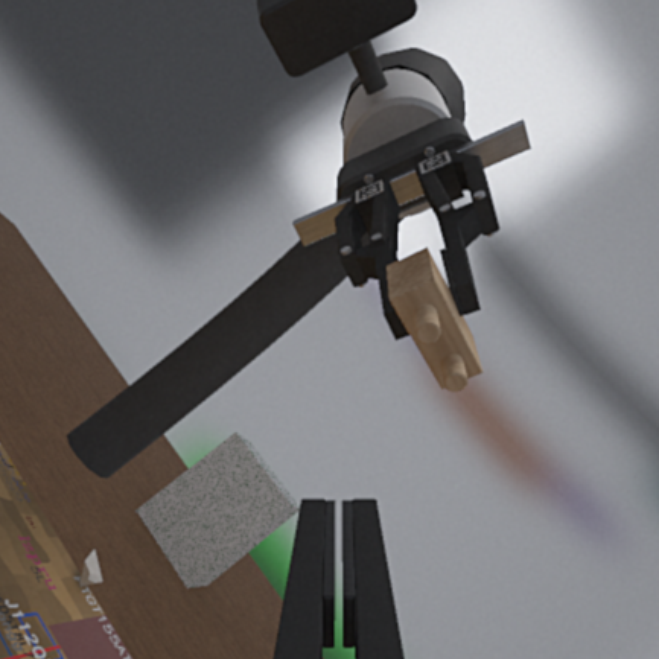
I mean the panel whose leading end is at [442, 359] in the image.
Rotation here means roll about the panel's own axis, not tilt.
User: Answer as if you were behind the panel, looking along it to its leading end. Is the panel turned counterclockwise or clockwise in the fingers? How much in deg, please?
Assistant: Clockwise, 5 degrees
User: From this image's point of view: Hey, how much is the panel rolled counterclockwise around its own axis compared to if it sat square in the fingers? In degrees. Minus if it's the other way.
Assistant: +5
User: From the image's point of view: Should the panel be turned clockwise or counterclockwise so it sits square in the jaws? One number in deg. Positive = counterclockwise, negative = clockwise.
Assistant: -5
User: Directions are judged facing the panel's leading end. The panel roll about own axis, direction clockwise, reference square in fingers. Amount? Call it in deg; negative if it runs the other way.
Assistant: -5
